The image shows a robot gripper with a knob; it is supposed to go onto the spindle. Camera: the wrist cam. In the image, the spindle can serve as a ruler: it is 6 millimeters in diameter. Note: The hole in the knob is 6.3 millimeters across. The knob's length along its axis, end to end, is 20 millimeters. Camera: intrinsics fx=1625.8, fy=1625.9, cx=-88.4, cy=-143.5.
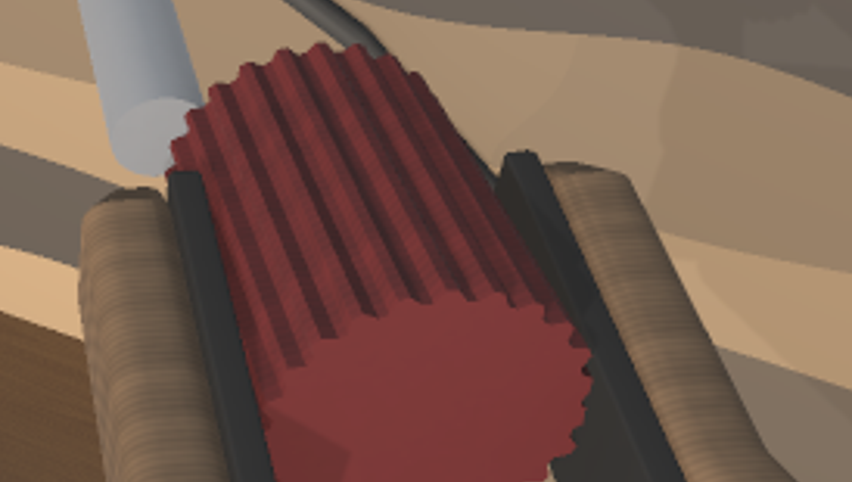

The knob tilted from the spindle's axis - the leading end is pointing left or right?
Left
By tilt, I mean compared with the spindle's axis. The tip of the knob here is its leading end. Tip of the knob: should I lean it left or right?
Right.
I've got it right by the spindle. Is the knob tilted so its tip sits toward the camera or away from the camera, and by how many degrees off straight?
Tip away from the camera, 1.6°
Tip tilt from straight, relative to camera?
1.6° away from the camera.
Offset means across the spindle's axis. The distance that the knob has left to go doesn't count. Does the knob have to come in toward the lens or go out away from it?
in
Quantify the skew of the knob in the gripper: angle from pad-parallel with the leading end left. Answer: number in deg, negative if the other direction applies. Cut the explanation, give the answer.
2.3
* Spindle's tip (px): (161, 137)
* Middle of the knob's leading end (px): (305, 158)
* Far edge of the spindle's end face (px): (174, 173)
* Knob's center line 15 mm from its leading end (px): (392, 347)
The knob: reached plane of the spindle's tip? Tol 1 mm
Yes
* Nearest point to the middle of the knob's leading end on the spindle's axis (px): (163, 145)
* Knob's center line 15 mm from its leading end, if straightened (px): (379, 357)
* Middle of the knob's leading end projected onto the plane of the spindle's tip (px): (302, 151)
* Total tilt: 3.3°
